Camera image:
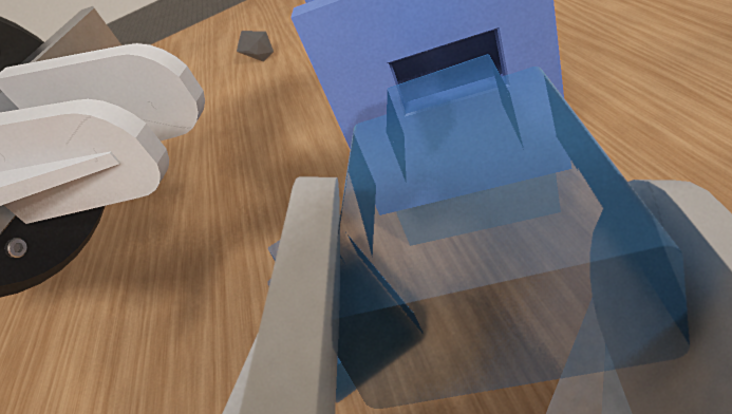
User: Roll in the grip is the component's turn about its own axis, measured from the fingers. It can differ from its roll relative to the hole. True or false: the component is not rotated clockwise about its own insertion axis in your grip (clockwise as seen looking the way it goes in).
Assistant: True
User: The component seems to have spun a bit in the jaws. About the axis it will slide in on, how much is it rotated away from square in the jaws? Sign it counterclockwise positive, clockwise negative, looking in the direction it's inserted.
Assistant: 21°
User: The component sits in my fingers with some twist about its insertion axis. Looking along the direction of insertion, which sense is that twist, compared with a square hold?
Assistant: Counterclockwise
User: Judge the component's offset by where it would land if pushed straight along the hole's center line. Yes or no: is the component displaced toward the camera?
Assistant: Yes
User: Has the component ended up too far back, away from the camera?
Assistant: No
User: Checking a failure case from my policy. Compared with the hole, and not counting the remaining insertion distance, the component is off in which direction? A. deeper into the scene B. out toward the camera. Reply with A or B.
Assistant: B
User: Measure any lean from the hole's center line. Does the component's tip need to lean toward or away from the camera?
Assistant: It needs to lean toward the camera.
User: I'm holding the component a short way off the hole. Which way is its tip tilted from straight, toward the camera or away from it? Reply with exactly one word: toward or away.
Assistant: away
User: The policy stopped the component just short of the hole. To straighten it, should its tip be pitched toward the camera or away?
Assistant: Its tip should be pitched toward the camera.
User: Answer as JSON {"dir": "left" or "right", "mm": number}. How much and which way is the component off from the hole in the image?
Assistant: {"dir": "left", "mm": 2.0}
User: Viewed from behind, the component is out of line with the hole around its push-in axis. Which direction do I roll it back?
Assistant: Clockwise
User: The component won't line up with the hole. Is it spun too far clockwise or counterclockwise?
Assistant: It's spun 2° too far counterclockwise.
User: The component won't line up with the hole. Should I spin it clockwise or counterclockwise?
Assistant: Spin it 2° clockwise.
